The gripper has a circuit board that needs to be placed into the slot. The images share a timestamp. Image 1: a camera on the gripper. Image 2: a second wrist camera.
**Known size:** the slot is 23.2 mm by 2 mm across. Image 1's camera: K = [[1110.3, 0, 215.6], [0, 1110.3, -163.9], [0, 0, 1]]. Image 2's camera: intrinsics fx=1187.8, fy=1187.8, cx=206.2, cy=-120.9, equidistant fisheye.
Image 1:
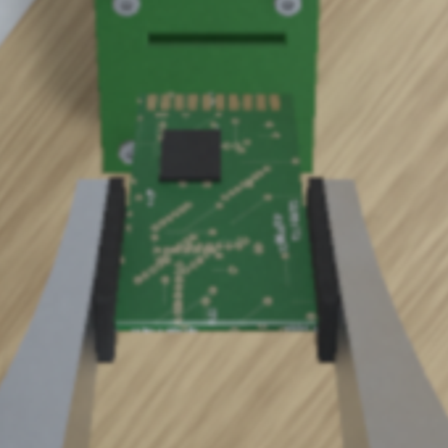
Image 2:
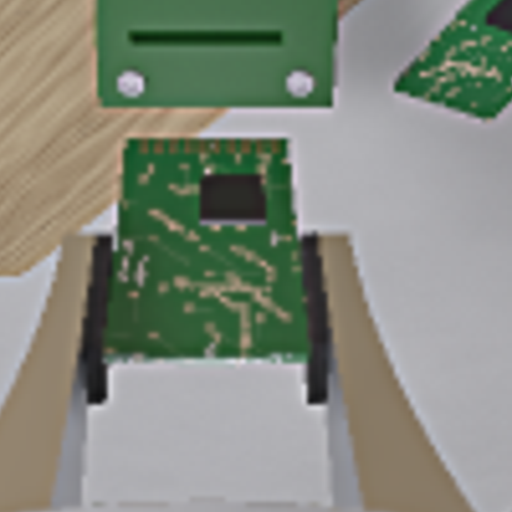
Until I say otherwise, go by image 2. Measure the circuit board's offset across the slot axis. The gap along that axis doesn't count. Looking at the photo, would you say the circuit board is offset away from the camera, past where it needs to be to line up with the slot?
Yes
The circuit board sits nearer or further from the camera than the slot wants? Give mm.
Further, 4.0 mm.
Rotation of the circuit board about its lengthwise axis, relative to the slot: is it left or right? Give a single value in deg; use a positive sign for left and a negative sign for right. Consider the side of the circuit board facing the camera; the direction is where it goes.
0
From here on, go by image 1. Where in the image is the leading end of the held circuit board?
(216, 97)
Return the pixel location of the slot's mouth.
(216, 39)
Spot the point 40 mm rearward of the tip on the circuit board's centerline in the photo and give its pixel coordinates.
(216, 304)
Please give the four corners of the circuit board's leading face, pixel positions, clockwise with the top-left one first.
(139, 93), (292, 93), (292, 102), (139, 102)
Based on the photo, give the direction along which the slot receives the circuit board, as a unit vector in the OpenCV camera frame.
[0.00, -0.38, 0.92]
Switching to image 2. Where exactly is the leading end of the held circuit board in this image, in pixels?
(206, 141)
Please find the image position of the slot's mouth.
(206, 39)
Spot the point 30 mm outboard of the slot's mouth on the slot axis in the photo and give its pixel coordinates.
(206, 151)
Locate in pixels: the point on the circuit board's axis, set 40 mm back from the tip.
(206, 340)
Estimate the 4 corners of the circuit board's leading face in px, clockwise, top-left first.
(125, 136), (287, 136), (287, 145), (125, 145)
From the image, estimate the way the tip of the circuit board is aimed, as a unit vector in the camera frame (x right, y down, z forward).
[0.00, -0.38, 0.92]
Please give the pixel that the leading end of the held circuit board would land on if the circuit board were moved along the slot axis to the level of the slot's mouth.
(206, 61)
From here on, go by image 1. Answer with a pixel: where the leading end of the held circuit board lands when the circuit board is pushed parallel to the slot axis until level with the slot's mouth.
(216, 19)
